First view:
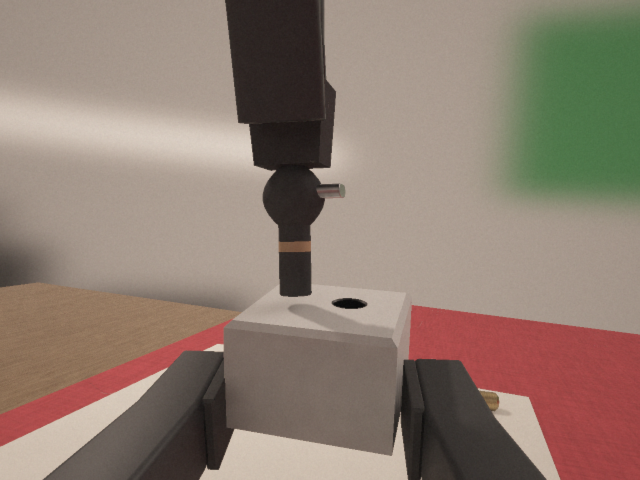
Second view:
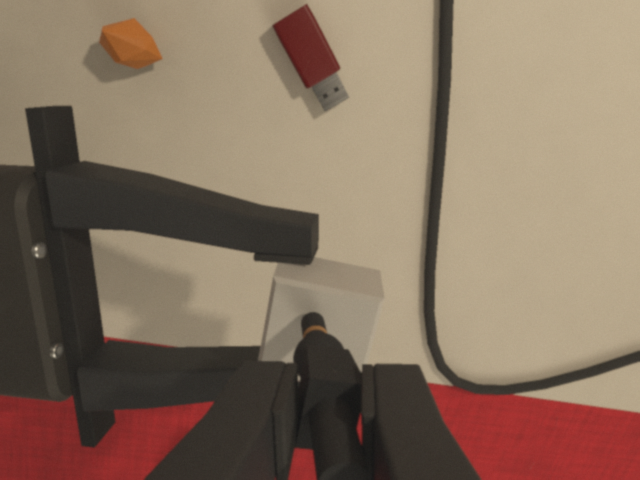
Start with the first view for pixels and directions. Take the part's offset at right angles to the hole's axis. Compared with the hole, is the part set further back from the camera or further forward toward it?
Further forward
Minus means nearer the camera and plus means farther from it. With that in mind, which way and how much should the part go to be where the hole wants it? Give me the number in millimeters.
+2.4 mm
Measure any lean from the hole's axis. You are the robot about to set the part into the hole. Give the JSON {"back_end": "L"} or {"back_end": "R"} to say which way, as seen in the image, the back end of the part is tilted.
{"back_end": "L"}
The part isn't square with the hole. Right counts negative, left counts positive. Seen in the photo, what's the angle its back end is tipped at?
2°
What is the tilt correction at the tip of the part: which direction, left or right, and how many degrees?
Left, 2°
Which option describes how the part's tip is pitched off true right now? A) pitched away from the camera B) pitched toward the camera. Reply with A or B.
B
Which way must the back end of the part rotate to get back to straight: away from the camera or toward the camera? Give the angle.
Toward the camera, 9°
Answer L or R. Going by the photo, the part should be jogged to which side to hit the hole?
R
